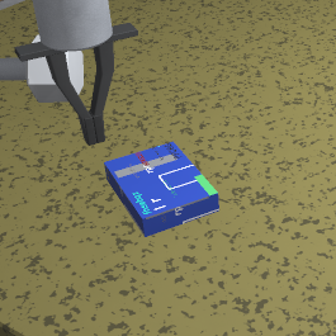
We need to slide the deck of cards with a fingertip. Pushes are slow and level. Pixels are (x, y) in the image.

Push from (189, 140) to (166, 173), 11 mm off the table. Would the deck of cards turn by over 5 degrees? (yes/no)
yes
